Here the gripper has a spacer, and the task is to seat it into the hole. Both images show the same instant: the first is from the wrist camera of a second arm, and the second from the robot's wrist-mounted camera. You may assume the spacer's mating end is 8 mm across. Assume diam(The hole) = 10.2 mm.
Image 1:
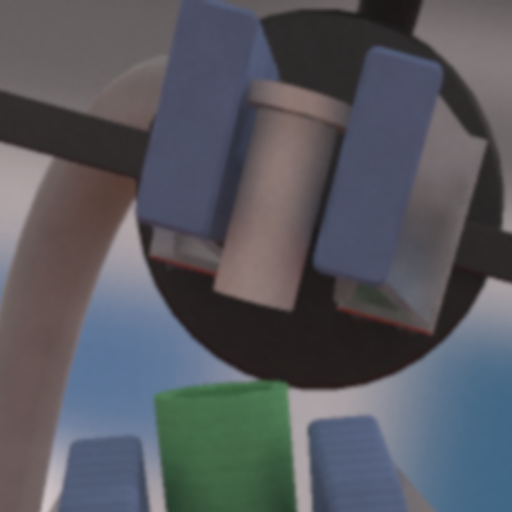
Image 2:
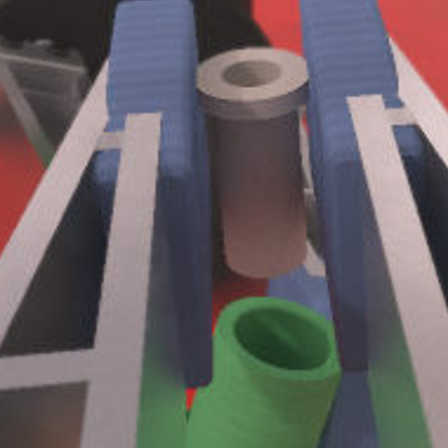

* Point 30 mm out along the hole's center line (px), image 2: (370, 74)
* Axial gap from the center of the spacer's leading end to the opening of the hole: 8.8 mm
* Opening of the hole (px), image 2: (283, 336)

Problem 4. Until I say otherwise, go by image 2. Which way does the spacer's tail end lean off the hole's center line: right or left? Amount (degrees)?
18.3° left
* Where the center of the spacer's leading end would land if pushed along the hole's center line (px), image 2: (244, 327)
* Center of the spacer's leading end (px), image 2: (267, 254)

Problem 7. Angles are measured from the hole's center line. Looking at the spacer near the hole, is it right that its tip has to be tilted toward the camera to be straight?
Yes

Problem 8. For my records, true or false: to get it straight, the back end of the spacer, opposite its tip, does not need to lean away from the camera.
False
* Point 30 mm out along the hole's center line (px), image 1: (191, 77)
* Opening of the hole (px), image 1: (220, 390)
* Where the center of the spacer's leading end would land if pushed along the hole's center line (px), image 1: (260, 387)
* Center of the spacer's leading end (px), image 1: (253, 299)

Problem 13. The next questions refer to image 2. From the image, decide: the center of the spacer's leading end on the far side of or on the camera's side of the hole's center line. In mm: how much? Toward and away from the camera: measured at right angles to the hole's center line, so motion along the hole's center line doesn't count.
0.5 mm to the camera's side

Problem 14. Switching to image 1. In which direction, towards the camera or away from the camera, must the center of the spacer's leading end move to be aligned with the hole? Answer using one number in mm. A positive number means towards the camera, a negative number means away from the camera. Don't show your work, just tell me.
-0.8
